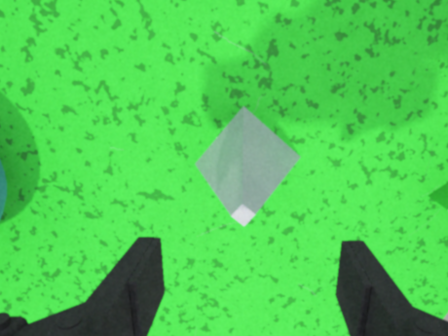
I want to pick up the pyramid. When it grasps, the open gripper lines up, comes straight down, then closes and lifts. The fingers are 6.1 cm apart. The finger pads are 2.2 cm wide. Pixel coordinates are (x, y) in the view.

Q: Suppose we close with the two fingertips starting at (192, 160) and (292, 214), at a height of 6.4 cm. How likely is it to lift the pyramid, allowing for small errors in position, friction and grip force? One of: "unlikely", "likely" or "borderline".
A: likely
